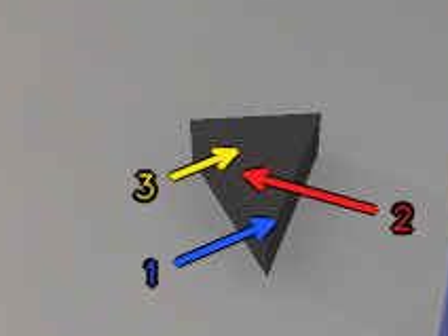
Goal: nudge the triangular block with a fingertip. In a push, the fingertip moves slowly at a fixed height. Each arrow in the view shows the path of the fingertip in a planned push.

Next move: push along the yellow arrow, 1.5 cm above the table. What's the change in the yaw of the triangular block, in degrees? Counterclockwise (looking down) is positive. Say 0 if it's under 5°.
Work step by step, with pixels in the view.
The push goes from (173, 176) to (233, 152).
In the view, it goes mostly right.
The center of mass is at (259, 175).
The push's line passes above the center of mass.
Pushing right, above the center of mass, turns it clockwise.
Answer: -31
